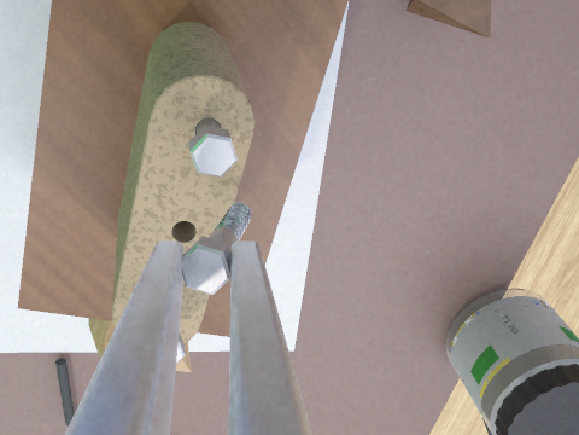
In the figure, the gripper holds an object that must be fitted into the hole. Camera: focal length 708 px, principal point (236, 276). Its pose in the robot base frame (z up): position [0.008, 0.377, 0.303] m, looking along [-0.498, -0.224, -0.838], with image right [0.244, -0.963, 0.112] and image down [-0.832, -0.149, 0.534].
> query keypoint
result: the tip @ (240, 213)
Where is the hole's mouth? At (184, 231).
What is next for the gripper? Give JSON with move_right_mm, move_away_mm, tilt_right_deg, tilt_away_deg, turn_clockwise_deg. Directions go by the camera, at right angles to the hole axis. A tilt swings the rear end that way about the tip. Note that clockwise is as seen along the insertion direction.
{"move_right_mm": -14.5, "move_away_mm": 5.8, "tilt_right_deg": 15, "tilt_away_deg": 14, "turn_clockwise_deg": 0}
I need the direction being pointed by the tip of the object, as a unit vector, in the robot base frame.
[-0.11, -0.33, -0.94]
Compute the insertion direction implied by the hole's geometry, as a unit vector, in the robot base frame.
[0.00, 0.00, -1.00]
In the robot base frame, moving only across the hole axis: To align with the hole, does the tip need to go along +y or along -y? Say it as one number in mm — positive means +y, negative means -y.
+11.3
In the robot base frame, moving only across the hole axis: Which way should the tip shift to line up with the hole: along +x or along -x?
-x
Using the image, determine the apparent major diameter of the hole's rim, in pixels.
25 px
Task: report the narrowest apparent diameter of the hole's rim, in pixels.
21 px
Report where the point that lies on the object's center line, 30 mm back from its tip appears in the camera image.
(214, 254)
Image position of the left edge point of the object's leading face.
(228, 215)
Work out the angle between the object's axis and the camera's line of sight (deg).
19°
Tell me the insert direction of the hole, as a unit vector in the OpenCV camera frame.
[-0.11, -0.53, 0.84]
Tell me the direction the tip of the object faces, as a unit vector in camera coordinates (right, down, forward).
[0.18, -0.36, 0.92]
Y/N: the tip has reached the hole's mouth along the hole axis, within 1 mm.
No
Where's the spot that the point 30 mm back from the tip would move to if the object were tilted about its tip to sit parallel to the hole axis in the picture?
(257, 280)
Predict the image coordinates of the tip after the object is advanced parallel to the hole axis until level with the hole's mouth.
(237, 201)
